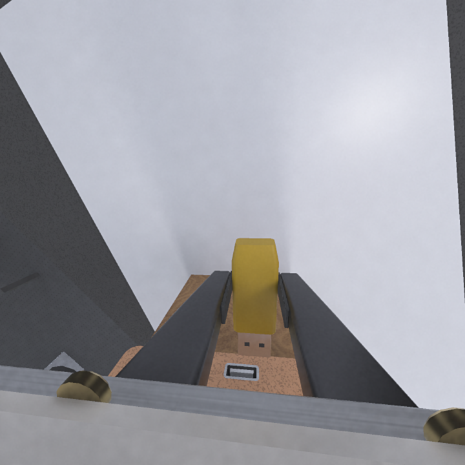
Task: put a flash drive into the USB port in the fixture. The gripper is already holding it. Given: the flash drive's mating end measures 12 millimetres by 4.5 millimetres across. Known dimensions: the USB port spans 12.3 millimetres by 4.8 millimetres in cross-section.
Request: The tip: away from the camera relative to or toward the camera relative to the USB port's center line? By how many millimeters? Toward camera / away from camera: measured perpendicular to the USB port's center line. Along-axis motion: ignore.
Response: Toward, 1.5 mm

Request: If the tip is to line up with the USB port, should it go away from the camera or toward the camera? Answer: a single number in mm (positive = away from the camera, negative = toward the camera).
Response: +1.5

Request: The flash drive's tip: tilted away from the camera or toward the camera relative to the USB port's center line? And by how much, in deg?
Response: 0°

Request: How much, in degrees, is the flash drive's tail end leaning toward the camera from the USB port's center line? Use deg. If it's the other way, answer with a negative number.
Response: 0

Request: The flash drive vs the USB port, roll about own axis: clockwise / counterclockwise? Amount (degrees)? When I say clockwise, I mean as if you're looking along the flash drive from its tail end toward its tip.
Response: 0°

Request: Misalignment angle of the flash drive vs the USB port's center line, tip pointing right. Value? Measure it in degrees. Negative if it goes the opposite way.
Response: 0

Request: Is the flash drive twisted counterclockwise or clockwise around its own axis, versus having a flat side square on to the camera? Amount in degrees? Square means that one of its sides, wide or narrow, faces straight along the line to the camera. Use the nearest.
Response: 0°
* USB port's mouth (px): [241, 371]
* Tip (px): [254, 351]
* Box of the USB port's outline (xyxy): [225, 364, 256, 378]
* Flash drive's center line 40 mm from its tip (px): [254, 254]
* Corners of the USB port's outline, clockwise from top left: [227, 364], [256, 367], [256, 378], [225, 375]
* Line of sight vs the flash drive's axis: 42°
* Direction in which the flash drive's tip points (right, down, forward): [0.03, 0.95, 0.30]
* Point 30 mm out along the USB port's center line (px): [240, 309]
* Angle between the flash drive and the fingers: 88°
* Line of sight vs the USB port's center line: 38°
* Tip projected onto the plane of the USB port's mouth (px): [253, 375]
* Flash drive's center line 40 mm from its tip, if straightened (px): [255, 254]
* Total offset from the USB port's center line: 5.2 mm
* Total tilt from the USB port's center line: 0°
